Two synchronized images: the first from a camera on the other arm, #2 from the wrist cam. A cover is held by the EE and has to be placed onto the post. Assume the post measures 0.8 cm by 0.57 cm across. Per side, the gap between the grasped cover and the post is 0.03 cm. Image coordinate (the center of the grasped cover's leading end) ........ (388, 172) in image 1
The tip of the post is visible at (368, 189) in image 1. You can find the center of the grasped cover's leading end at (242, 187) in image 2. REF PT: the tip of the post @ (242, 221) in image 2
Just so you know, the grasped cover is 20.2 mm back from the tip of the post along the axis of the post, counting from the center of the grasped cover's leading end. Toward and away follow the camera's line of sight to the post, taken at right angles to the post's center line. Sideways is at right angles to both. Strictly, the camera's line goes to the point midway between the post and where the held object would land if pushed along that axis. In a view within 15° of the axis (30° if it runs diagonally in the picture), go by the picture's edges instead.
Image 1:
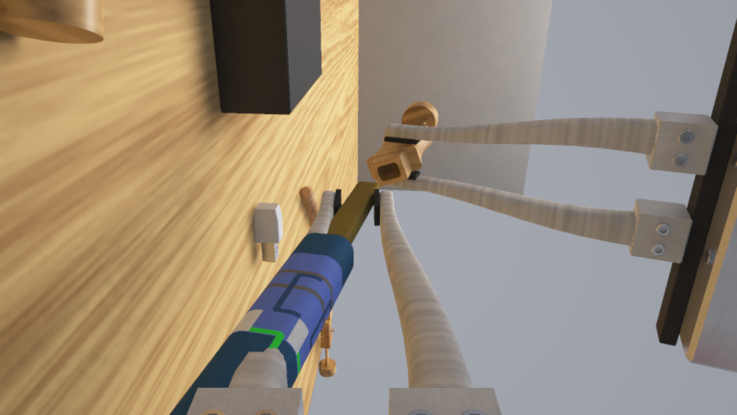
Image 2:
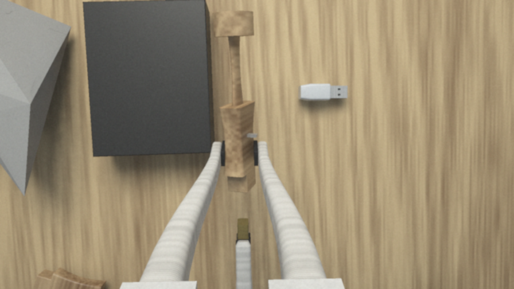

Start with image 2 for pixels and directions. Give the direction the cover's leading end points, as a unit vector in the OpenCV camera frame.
[0.04, 0.96, 0.26]
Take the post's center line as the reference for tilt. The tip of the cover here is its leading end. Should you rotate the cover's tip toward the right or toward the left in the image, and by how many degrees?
Toward the left, 2°
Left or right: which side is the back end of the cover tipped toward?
Left
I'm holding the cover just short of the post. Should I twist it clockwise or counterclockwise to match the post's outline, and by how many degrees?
Counterclockwise, 21 degrees.
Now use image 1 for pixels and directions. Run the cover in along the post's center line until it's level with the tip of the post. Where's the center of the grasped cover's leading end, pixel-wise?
(378, 190)
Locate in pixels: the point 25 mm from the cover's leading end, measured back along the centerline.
(401, 151)
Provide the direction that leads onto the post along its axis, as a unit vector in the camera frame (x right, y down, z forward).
[-0.23, 0.39, -0.89]
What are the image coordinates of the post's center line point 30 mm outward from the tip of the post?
(384, 163)
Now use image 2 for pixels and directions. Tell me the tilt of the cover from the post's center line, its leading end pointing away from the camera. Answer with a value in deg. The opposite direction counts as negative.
1
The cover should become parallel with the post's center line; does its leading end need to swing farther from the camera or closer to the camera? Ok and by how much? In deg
1 degree closer
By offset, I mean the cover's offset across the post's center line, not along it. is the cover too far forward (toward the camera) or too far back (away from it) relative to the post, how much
too far forward, 3.7 mm
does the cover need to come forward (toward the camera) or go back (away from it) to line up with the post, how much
back, 3.7 mm
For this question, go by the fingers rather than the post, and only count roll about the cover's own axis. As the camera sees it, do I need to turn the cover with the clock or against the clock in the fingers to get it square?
against
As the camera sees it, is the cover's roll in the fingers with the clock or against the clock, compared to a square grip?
with the clock
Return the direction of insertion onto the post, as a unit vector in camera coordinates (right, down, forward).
[0.01, 0.97, 0.24]
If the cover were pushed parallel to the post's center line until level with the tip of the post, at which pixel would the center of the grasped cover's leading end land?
(243, 224)
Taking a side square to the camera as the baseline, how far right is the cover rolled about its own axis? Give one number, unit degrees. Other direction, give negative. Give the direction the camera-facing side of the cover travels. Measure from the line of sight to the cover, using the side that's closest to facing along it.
-22
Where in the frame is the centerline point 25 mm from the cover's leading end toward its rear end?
(239, 138)
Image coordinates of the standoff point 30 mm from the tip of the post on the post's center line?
(241, 166)
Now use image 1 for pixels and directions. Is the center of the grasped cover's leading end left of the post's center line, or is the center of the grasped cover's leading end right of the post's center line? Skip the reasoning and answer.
Right
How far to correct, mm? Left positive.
3.3 mm
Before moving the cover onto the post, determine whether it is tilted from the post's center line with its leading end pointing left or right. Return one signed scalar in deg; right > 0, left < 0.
0
